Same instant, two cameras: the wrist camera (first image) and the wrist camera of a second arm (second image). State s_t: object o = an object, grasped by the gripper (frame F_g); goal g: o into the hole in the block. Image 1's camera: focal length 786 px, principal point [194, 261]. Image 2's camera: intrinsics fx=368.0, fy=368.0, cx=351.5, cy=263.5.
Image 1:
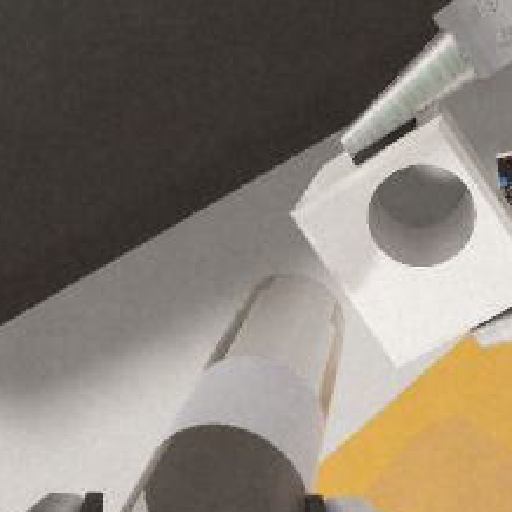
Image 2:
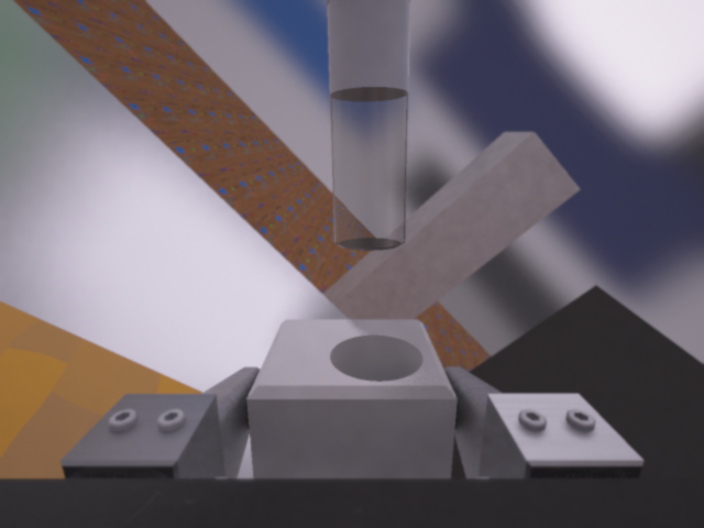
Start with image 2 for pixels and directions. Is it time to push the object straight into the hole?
Not yet. Shift the object 2.4 mm to the right and 32.7 mm nearer to the camera. Then slide it straight in.
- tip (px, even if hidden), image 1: [291, 322]
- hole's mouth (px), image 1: [420, 216]
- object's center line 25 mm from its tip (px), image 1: [273, 369]
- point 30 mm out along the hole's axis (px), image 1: [421, 250]
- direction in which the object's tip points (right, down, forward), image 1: [0.25, -0.29, 0.92]
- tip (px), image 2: [369, 243]
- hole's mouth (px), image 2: [376, 355]
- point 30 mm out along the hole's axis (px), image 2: [378, 243]
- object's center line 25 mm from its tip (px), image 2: [369, 166]
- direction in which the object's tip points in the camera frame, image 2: [0.02, 0.97, 0.25]
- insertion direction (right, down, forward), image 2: [0.00, 0.97, 0.25]
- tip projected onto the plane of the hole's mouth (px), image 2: [368, 308]
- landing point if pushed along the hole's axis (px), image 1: [305, 289]

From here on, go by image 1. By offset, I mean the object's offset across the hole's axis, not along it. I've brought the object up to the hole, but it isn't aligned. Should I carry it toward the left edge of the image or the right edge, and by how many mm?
The right edge, 22.2 mm

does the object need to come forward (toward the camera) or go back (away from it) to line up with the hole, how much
forward, 24.1 mm

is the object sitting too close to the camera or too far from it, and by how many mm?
too far from the camera, 24.1 mm
